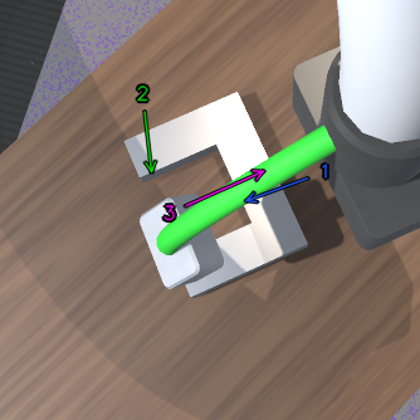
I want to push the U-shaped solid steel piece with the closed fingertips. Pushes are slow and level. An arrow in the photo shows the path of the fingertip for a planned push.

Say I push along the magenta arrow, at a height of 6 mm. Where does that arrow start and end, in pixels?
From (185, 206) to (263, 171)

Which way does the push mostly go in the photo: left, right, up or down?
right

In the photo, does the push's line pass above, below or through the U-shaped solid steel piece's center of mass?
Through it

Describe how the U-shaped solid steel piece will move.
It slides along with almost no turn.
